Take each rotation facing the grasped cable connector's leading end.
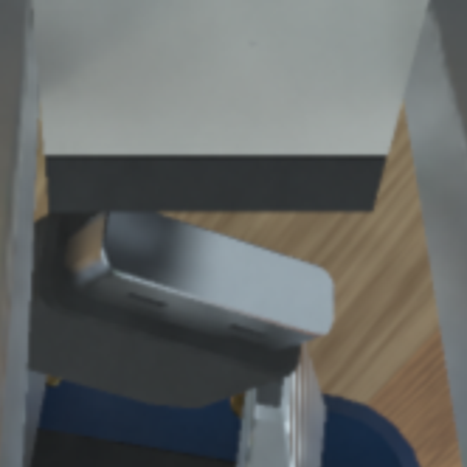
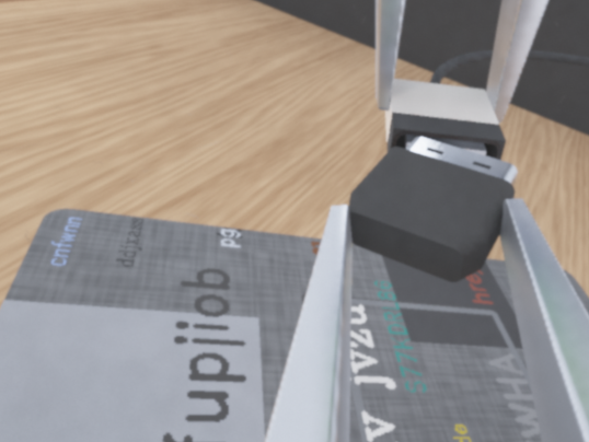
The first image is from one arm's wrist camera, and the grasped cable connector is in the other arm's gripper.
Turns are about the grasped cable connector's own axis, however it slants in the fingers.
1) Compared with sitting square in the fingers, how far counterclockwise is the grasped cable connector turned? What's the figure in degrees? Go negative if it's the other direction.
3
